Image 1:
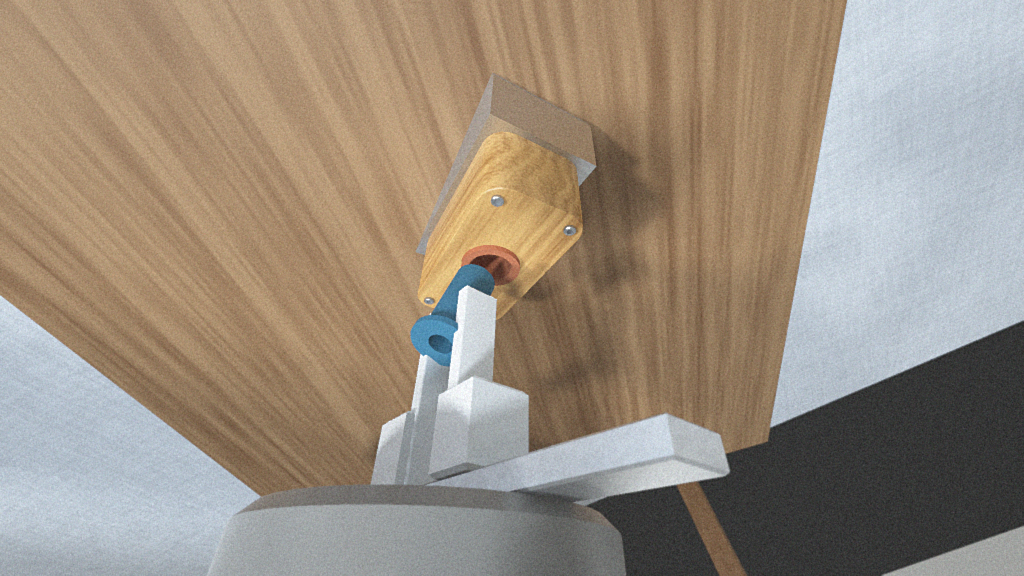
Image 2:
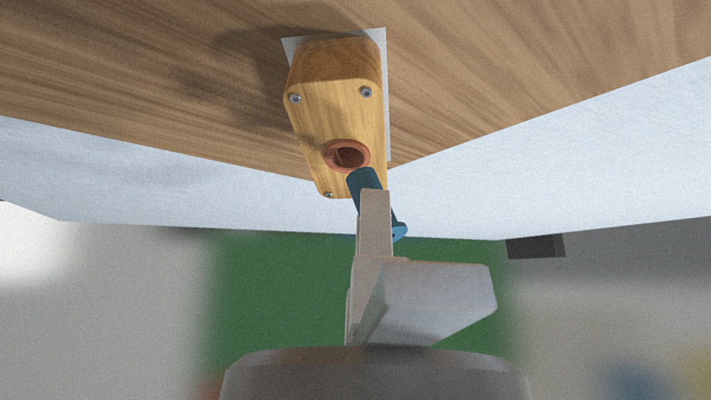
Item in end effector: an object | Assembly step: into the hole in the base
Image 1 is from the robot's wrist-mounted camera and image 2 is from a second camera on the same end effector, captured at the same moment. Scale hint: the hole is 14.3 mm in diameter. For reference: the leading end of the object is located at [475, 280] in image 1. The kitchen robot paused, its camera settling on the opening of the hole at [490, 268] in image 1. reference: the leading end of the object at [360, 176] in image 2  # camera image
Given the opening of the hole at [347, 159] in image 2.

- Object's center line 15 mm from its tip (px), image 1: [459, 309]
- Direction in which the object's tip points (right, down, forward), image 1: [0.25, -0.59, 0.77]
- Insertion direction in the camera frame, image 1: [0.02, -0.80, 0.59]
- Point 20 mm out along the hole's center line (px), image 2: [344, 196]
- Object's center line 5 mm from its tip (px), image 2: [364, 185]
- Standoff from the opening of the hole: 8.7 mm
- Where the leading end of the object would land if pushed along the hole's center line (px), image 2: [360, 161]
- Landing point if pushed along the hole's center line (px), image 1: [477, 260]
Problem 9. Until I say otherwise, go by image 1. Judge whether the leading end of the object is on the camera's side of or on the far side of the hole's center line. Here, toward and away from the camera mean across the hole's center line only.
Camera's side
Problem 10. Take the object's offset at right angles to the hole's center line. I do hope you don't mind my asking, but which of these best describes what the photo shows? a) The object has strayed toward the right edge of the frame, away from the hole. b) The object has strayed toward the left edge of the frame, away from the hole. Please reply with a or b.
b
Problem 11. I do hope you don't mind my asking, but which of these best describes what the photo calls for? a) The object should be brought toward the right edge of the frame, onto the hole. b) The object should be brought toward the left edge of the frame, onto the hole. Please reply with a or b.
a
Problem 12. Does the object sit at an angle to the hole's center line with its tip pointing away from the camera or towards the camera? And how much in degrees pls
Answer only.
14° away
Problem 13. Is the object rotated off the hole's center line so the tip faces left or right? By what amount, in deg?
15° right
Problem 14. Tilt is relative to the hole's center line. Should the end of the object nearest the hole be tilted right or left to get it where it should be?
left
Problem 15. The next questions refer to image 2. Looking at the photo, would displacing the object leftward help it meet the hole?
Yes
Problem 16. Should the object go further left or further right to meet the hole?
left
